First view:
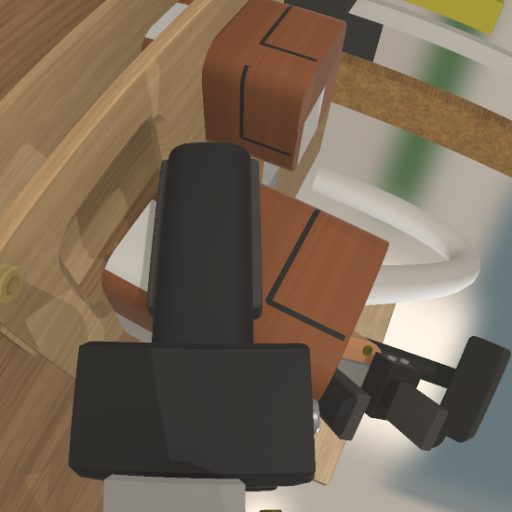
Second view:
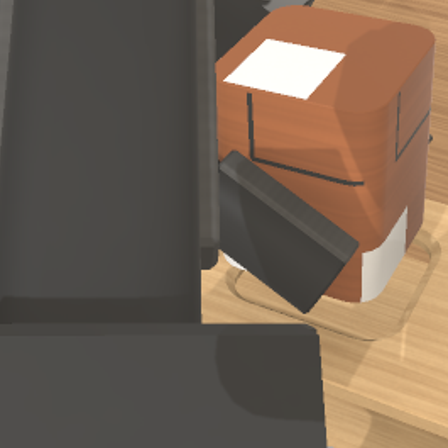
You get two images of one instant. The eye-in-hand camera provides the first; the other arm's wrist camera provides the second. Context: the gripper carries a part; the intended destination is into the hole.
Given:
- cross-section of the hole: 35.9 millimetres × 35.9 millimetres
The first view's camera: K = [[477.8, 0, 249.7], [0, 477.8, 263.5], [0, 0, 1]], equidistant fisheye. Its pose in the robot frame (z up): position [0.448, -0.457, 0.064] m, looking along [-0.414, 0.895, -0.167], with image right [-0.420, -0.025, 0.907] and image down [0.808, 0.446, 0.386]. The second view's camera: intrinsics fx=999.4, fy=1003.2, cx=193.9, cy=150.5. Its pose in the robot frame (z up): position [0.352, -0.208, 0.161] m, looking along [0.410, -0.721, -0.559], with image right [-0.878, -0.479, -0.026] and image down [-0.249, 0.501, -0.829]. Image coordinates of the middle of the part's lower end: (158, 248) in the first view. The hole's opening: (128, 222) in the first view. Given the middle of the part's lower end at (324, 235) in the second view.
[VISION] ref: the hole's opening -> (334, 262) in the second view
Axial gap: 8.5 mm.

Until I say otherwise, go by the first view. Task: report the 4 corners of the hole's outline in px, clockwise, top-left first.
(158, 111), (176, 205), (106, 318), (57, 248)
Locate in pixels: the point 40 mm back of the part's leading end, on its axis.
(325, 330)
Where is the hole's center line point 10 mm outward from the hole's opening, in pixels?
(167, 238)
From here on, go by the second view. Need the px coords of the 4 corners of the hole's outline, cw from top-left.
(292, 196), (439, 239), (385, 342), (223, 286)
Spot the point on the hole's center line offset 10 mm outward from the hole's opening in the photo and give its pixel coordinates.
(337, 226)
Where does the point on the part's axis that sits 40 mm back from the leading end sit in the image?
(324, 70)
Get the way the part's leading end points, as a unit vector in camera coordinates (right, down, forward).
[0.07, 0.83, 0.55]
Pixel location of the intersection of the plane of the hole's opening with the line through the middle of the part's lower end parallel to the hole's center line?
(322, 266)
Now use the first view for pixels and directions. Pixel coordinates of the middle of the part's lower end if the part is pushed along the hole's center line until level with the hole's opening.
(126, 234)
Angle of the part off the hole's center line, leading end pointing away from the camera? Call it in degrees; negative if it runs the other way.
0
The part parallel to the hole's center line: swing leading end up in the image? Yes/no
No
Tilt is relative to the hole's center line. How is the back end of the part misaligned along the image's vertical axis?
Tilted down
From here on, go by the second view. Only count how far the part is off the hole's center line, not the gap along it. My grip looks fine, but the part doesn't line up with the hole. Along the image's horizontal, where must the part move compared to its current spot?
To the right of it.
